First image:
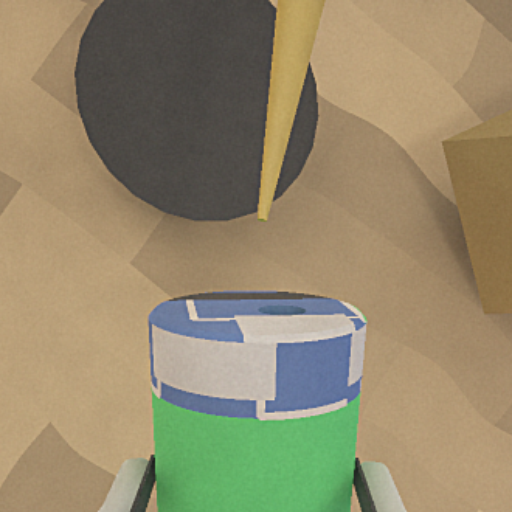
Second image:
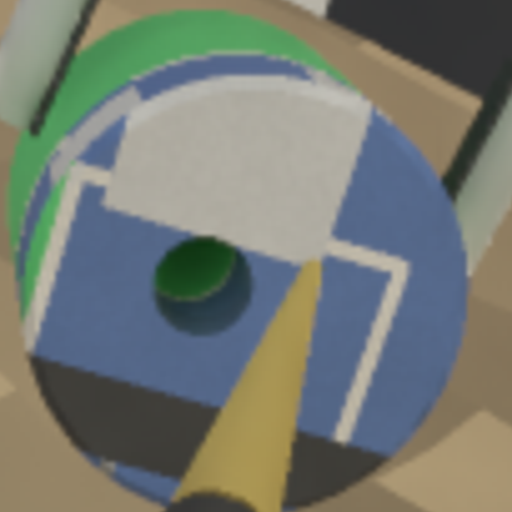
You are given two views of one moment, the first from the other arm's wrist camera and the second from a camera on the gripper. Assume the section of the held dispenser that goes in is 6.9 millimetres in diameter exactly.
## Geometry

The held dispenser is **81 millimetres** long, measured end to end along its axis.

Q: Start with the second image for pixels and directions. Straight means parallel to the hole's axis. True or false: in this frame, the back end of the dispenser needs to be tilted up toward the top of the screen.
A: True
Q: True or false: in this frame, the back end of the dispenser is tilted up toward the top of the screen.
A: False
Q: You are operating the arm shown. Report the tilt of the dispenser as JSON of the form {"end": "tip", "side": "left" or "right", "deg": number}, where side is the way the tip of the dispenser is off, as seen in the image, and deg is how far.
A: {"end": "tip", "side": "right", "deg": 18}
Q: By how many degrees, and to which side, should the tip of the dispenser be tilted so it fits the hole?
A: 18° to the left
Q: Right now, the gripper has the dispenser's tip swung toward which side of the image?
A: Right
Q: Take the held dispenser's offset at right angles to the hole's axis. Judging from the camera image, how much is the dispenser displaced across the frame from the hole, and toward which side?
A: 6 mm toward the right
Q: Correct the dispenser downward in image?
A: Yes
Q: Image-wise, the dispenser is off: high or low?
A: High
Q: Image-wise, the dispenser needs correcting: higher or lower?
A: Lower
